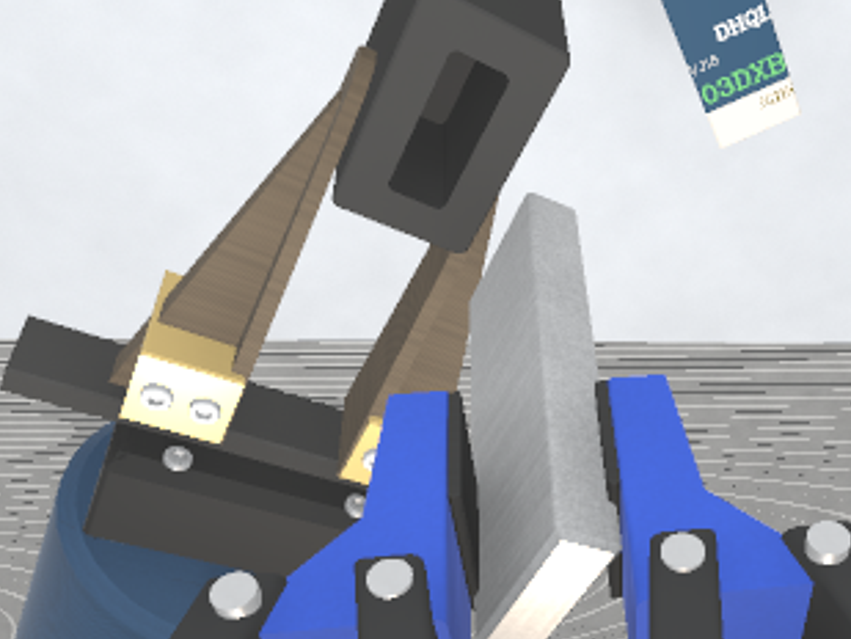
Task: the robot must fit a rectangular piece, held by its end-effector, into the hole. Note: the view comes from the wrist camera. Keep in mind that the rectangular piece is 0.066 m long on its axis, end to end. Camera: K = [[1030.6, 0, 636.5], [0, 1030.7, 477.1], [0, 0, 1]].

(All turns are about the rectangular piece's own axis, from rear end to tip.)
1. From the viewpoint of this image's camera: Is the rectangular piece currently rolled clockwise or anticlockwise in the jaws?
Clockwise

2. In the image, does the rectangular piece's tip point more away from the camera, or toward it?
Away
